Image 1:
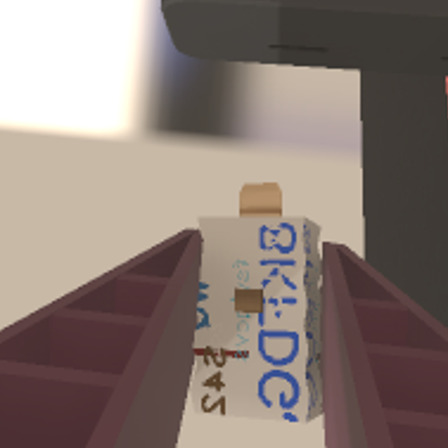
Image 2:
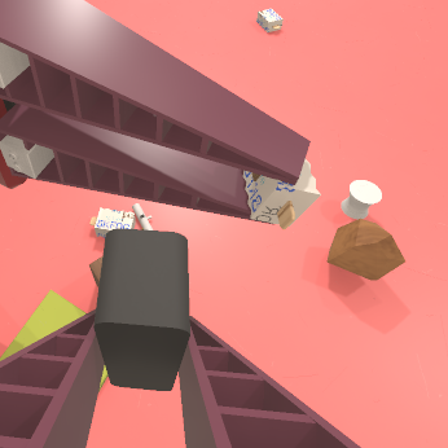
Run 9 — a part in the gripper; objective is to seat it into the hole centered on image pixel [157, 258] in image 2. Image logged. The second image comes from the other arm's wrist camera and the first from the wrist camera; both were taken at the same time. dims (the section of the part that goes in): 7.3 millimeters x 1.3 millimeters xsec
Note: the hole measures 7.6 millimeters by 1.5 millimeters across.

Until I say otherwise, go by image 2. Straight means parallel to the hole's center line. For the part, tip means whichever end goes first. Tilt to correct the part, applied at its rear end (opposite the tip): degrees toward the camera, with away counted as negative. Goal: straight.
3°
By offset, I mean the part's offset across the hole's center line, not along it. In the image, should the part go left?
Yes
